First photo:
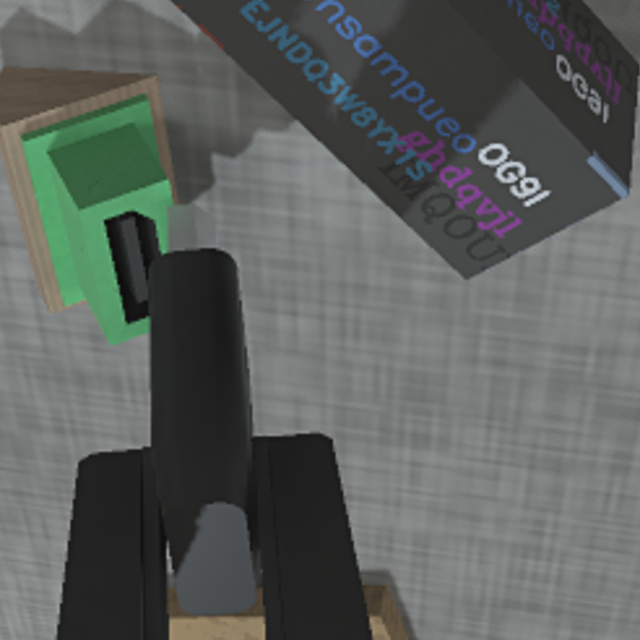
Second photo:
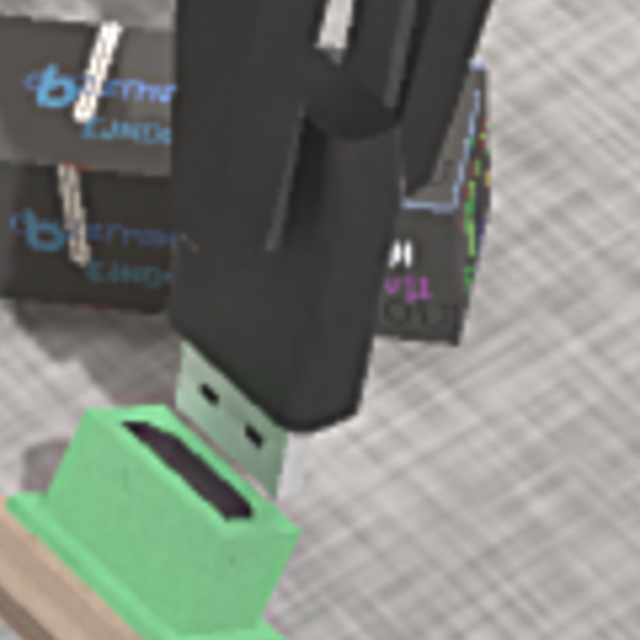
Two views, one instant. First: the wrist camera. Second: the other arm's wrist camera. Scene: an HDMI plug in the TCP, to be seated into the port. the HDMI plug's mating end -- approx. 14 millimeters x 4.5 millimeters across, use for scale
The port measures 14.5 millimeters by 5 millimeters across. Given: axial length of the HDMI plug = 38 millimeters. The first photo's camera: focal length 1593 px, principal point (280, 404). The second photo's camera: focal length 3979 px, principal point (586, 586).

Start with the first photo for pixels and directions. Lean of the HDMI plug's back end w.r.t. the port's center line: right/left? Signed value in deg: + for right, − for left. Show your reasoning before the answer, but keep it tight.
Tip at (197, 255)
30 mm back along its center line: (208, 490)
If it were straight, that would be at (322, 460)
The difference has a component of 113.7 px left
At about 11.34 px/mm, that's 113.7 / 11.34 = 10.0 mm
Its back end leans asin(10.0 / 30) = 19° that way, so its tip points right
Final answer: -19
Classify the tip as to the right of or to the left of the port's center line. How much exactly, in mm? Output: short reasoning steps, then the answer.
Tip at (197, 255), port at (138, 265)
Gap along the axis ≈ 1.9 mm
Pushed straight in, it lands at (190, 244)
Its miss has a component of 55.8 px right
Scale that way ≈ 9.92 px/mm
Offset = 55.8 / 9.92 = 5.6 mm
Final answer: Right, 5.6 mm
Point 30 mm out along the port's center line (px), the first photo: (255, 472)
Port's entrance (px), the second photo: (193, 470)
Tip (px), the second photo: (245, 446)
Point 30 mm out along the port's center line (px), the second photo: (337, 162)
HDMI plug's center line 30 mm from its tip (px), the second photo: (297, 160)
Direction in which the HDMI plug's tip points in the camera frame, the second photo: [-0.19, 0.73, 0.65]
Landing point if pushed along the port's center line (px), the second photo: (237, 464)
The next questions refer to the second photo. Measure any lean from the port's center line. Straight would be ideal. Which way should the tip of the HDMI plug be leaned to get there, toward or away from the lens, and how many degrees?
Toward the lens, 17°
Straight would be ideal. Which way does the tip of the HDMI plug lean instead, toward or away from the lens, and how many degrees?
Away from the lens, 17°
